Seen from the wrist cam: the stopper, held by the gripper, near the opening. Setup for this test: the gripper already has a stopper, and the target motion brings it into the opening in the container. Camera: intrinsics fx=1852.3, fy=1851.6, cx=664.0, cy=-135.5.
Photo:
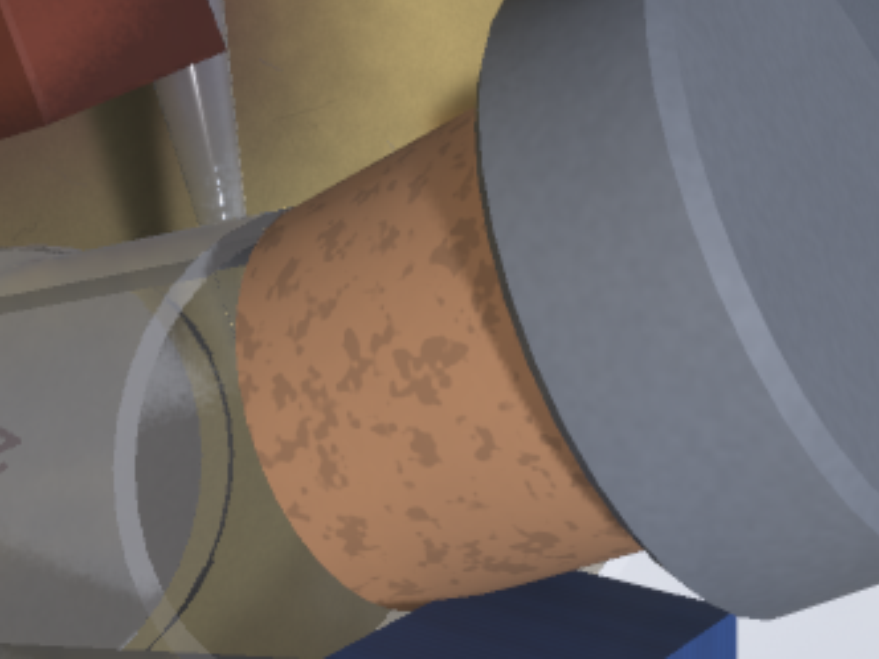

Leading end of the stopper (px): (376, 397)
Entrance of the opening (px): (331, 449)
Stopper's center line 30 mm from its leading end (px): (817, 215)
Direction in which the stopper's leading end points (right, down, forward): [-0.84, 0.42, 0.33]
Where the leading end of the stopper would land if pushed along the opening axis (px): (306, 404)
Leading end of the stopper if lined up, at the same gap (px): (402, 445)
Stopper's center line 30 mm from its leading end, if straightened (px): (760, 360)

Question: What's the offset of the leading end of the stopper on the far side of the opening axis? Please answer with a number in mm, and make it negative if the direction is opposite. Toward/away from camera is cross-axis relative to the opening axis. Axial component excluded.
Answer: -2

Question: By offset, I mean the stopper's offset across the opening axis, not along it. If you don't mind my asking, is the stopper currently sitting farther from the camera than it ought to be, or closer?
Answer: closer

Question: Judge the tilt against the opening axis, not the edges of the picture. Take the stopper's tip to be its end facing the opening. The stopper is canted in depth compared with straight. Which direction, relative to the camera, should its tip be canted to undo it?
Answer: Away from the camera

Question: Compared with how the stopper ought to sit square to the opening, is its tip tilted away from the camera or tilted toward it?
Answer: Toward it

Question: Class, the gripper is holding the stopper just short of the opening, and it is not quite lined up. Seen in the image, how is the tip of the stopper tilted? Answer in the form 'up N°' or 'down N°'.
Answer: down 14°
